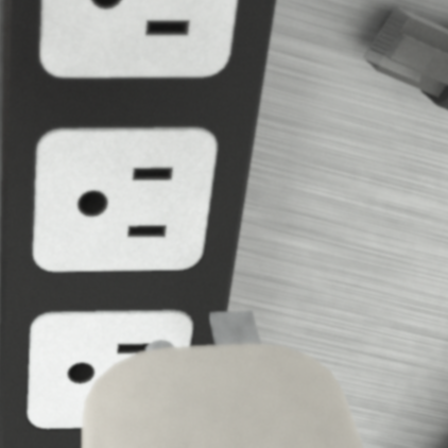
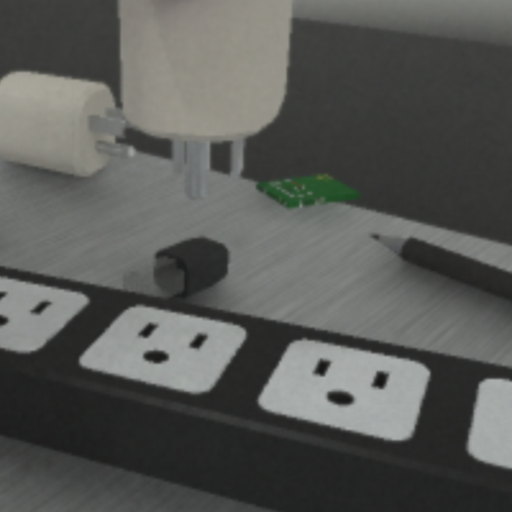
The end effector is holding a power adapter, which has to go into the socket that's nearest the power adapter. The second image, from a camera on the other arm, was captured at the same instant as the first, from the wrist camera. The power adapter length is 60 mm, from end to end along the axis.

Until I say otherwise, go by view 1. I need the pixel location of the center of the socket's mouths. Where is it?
(123,203)

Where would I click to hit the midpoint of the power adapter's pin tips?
(197,348)

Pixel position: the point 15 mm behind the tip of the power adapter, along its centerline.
(209,414)

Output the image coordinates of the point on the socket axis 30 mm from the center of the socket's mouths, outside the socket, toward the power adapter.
(152,295)

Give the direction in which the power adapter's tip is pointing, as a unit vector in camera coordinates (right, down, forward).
[0.08, -0.47, 0.88]

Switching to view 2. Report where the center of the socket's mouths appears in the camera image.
(165,345)

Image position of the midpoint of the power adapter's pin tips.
(202,183)

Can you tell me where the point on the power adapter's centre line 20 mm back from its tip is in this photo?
(205,91)

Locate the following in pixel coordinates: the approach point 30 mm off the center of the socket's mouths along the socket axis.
(170,223)

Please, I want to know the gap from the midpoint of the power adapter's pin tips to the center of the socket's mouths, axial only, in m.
0.0377

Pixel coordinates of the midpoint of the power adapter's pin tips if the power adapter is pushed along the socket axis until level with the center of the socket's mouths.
(193,337)

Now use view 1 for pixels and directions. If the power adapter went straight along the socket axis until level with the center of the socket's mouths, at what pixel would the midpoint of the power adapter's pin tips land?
(153,223)

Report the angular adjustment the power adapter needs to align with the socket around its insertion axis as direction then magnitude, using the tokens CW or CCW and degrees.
CW 7

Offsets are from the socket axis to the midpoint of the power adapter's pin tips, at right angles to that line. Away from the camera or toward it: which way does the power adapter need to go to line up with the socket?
toward

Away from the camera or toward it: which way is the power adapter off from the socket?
away

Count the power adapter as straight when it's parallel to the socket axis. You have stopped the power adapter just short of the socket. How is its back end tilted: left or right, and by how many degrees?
Left, 7°

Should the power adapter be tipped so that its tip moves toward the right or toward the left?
Its tip should move toward the left.
